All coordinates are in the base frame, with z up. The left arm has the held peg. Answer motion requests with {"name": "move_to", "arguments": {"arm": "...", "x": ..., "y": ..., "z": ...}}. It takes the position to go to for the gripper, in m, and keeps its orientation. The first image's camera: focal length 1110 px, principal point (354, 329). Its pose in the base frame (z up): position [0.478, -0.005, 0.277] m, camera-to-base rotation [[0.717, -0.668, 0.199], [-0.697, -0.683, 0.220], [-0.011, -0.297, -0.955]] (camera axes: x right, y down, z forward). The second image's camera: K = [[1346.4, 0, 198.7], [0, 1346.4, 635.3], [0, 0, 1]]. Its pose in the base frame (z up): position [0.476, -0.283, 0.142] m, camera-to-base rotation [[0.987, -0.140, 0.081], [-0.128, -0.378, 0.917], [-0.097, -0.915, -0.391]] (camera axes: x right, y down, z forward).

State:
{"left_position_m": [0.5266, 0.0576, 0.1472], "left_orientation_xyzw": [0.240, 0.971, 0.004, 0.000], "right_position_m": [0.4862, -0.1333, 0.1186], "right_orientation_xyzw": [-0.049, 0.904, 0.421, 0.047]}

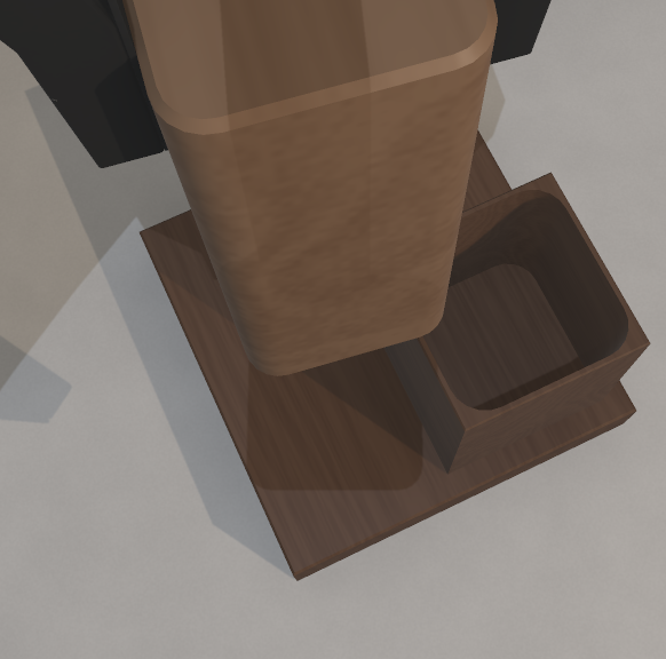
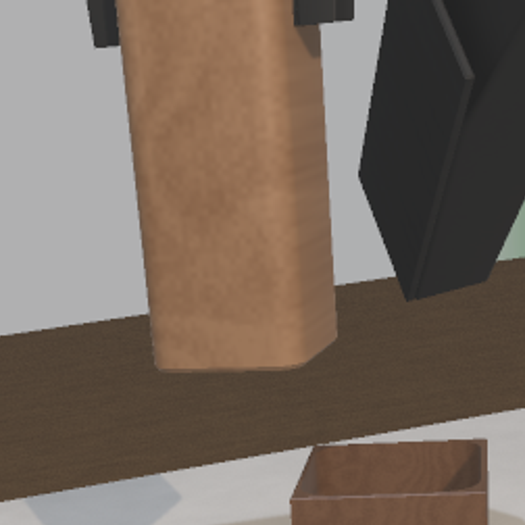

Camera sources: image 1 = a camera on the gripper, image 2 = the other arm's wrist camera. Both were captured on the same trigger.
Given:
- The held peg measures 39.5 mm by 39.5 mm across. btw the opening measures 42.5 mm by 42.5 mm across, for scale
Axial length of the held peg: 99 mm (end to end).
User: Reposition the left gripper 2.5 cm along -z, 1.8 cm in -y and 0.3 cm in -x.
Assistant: {"name": "move_to", "arguments": {"arm": "left", "x": 0.5236, "y": 0.0396, "z": 0.1222}}

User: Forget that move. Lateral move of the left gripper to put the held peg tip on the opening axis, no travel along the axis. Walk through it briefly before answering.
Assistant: Now at [0.5266, 0.0576, 0.1472]
Move by [0.0298, -0.0257, 0.0000]
x: 0.5266 + 0.0298 = 0.5564
y: 0.0576 - 0.0257 = 0.0319
z: 0.1472 + 0.0000 = 0.1472
Answer: {"name": "move_to", "arguments": {"arm": "left", "x": 0.5564, "y": 0.0319, "z": 0.1472}}
